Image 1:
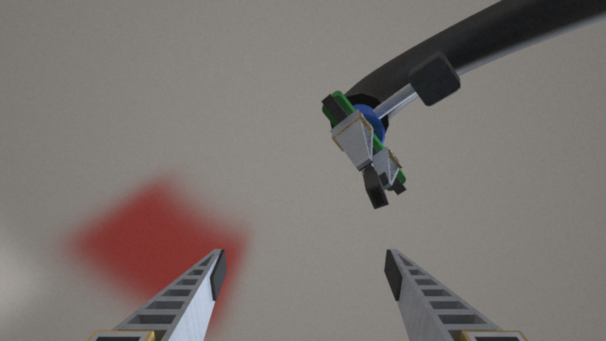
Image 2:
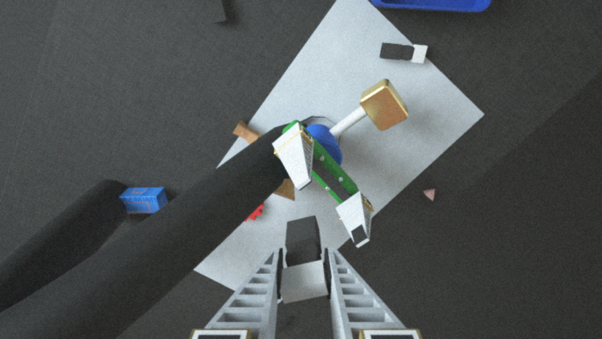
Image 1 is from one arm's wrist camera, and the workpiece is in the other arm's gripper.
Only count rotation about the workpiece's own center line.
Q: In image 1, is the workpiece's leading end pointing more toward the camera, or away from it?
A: toward
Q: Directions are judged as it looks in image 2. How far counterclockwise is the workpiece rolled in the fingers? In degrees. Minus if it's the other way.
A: 15
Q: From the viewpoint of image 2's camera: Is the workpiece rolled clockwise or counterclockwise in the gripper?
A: counterclockwise
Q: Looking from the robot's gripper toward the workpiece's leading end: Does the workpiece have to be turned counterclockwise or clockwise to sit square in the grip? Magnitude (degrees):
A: 15° clockwise
